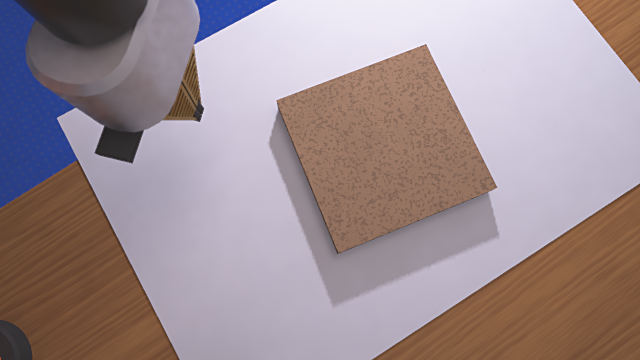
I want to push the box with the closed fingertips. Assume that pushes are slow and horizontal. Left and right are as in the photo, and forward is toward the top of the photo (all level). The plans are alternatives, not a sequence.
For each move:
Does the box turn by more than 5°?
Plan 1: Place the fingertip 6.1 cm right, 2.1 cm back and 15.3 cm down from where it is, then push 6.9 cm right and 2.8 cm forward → No.
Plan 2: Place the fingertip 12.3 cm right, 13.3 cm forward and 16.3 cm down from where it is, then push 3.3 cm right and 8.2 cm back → No.
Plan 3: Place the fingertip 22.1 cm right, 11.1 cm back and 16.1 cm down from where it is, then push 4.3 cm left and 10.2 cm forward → No.
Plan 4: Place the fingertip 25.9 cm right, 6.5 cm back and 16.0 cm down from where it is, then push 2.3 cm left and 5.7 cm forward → Yes.
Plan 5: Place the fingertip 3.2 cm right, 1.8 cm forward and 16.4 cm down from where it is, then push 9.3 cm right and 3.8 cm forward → Yes.
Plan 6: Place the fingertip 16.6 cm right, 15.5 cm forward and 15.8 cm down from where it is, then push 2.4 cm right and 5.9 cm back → Yes.
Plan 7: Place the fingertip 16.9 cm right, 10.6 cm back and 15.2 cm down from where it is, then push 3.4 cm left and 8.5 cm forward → Yes.
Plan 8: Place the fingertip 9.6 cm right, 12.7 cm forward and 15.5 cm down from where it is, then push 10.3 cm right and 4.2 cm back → Yes.
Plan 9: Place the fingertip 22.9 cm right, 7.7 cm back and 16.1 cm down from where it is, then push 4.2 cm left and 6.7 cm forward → No.
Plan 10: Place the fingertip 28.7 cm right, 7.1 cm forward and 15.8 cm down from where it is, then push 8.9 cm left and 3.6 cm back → No.
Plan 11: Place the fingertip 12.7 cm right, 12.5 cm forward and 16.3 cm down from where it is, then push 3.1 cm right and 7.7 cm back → No.
